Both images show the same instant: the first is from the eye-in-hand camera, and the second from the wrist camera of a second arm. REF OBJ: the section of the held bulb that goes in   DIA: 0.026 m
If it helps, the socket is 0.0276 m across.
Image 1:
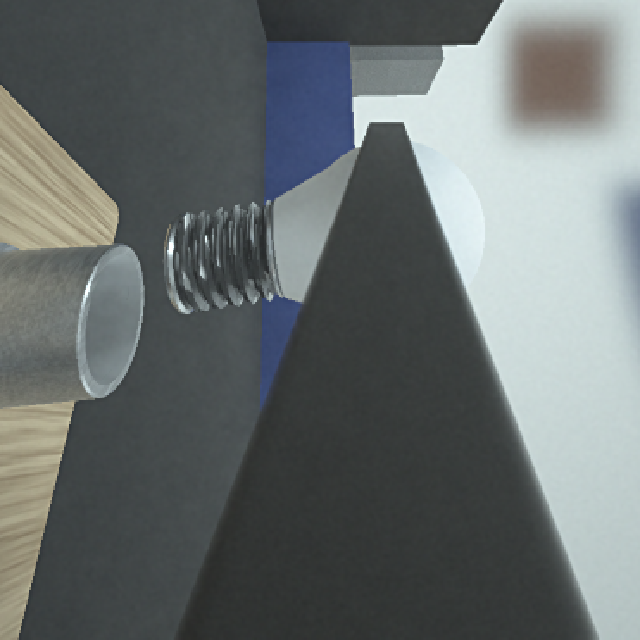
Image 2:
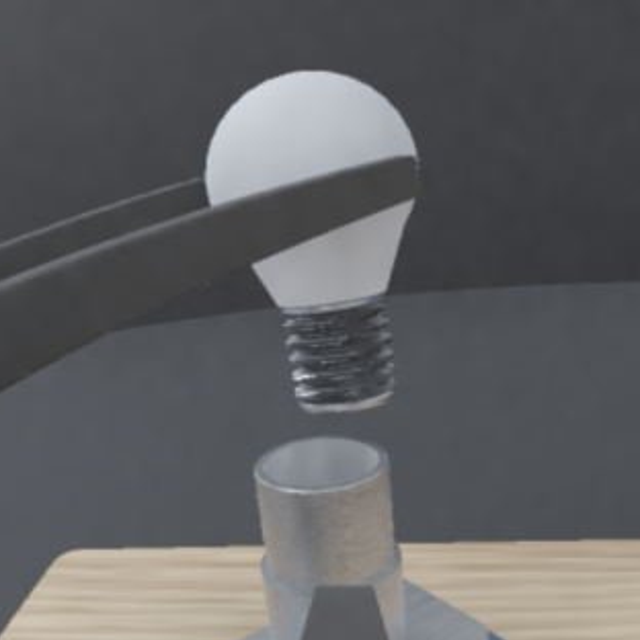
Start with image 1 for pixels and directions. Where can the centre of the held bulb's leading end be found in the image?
(181, 263)
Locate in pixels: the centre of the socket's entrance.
(116, 316)
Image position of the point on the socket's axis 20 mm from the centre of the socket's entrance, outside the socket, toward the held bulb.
(207, 308)
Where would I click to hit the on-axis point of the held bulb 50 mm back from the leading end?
(371, 232)
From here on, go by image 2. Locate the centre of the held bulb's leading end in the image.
(348, 399)
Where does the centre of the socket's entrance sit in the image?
(321, 461)
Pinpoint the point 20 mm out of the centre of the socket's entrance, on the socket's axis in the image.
(313, 381)
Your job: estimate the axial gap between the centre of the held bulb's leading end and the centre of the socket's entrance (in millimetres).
11 mm
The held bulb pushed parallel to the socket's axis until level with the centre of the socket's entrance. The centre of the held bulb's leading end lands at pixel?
(351, 438)
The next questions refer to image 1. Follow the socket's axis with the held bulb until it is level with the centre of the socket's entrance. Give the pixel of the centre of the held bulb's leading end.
(137, 266)
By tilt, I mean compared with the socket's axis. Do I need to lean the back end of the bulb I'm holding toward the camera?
No.
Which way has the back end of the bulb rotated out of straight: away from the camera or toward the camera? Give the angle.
Toward the camera, 3°
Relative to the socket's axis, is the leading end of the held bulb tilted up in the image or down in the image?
Down
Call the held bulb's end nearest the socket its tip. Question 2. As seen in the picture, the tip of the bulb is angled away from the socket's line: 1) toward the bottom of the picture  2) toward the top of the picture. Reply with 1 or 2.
1
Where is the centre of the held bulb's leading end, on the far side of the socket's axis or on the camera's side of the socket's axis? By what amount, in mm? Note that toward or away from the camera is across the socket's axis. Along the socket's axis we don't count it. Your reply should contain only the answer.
Far side, 9 mm
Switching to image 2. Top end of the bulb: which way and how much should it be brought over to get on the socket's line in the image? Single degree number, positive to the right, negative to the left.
4°
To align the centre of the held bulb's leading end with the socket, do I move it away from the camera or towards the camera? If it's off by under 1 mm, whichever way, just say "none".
Towards
